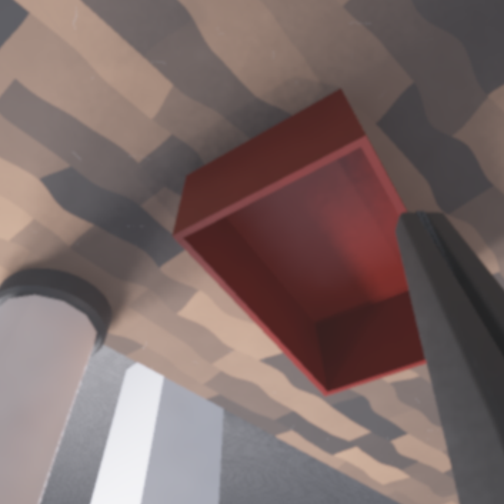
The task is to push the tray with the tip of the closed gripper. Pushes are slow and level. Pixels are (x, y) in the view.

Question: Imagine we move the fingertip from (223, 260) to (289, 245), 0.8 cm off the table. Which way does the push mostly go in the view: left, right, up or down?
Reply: right

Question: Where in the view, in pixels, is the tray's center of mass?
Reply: (330, 251)

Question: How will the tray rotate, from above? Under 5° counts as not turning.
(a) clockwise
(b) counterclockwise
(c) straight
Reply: c
